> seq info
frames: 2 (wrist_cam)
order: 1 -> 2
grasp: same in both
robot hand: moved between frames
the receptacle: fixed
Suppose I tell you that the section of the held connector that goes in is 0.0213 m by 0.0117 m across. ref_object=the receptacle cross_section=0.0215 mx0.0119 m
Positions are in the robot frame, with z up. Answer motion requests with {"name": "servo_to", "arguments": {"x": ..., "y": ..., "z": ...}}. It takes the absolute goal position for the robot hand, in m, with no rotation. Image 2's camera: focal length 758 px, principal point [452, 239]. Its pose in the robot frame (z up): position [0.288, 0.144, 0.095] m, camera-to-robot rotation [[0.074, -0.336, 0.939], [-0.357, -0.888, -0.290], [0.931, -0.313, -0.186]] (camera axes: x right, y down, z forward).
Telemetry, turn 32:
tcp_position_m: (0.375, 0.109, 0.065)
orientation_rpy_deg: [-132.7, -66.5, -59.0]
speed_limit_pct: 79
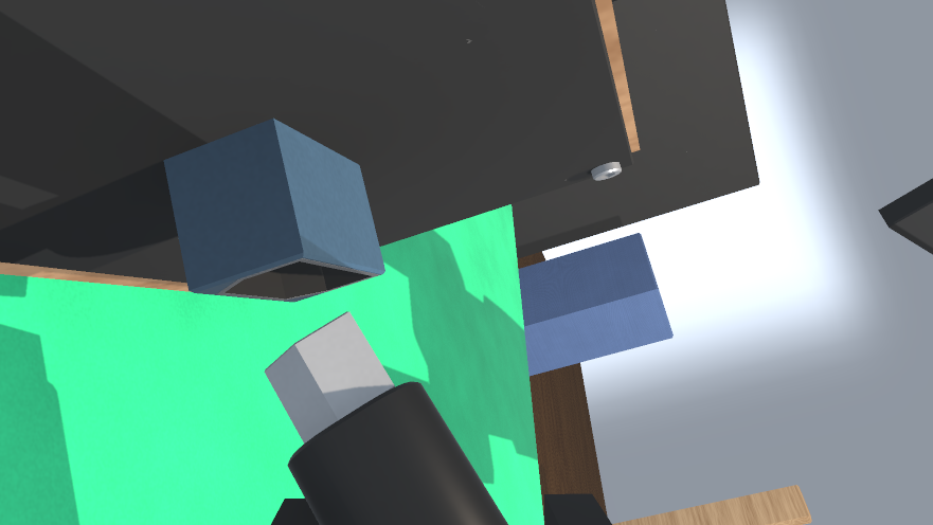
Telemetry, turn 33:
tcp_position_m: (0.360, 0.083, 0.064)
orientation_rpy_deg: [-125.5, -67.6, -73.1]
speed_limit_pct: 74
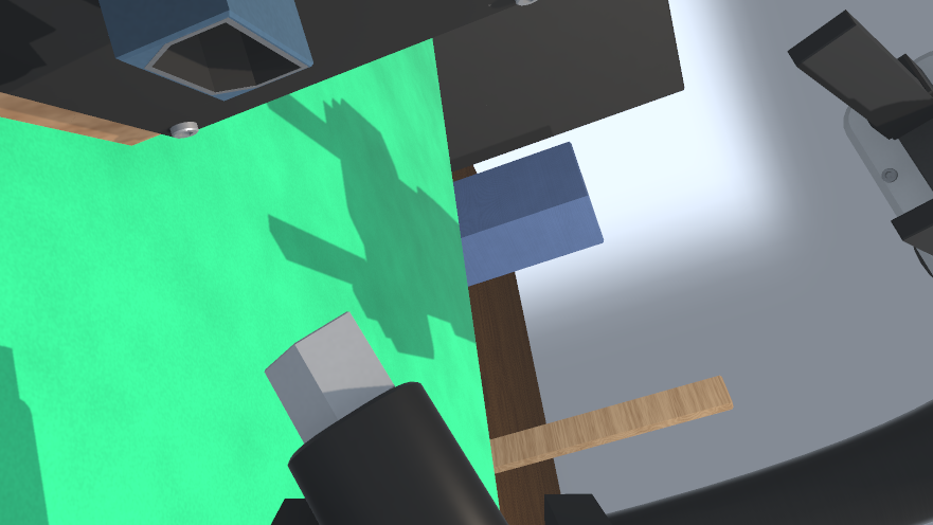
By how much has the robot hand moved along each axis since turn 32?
(-0.015, -0.026, -0.001)

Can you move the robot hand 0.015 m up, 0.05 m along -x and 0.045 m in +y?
{"name": "servo_to", "arguments": {"x": 0.310, "y": 0.128, "z": 0.079}}
